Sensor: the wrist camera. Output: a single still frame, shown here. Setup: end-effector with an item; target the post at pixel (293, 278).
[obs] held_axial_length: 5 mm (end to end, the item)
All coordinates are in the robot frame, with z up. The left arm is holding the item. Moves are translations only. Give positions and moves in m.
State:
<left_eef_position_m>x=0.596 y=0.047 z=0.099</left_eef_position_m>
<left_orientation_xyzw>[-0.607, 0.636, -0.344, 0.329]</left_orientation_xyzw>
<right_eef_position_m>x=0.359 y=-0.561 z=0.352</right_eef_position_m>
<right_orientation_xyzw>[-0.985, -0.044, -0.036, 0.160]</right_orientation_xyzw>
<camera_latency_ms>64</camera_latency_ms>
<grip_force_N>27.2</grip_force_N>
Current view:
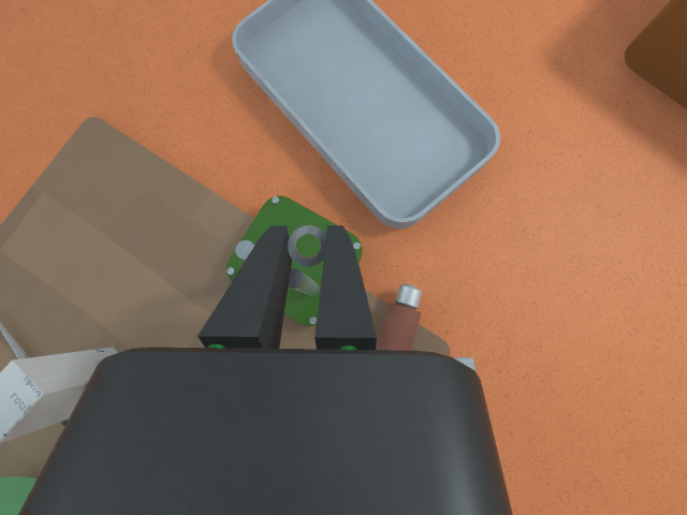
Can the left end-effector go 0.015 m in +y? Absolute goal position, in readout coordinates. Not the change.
x=0.596 y=0.062 z=0.099
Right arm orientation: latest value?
[-0.985, -0.044, -0.036, 0.160]
